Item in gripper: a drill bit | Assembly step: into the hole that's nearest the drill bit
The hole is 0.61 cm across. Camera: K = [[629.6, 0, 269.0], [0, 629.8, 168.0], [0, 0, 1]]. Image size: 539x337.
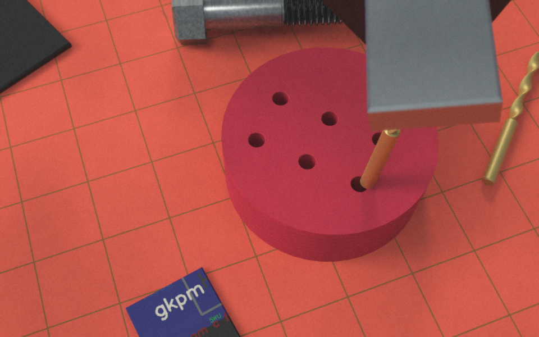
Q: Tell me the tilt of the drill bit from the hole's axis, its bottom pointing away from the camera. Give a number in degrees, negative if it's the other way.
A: -7

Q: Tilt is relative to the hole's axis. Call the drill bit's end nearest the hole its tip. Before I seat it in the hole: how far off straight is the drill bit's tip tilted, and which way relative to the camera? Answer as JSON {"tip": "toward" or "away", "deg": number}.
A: {"tip": "toward", "deg": 7}

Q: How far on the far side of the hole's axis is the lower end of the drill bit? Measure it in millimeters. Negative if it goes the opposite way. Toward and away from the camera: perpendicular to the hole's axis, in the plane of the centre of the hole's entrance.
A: 0.9

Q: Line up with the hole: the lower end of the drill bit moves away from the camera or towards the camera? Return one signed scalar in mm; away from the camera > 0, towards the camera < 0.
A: -0.9

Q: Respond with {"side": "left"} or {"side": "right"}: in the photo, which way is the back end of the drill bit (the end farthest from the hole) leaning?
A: {"side": "right"}

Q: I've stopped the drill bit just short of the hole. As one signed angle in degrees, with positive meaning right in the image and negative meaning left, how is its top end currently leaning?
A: 4°
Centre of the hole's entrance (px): x=359, y=184
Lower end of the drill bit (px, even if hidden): x=367, y=183
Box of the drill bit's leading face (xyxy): [361, 178, 372, 188]
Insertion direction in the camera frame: [-0.01, 0.47, 0.88]
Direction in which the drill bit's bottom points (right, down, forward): [-0.12, 0.54, 0.83]
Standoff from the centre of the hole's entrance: 0.4 mm
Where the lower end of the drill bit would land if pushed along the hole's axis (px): x=366, y=183
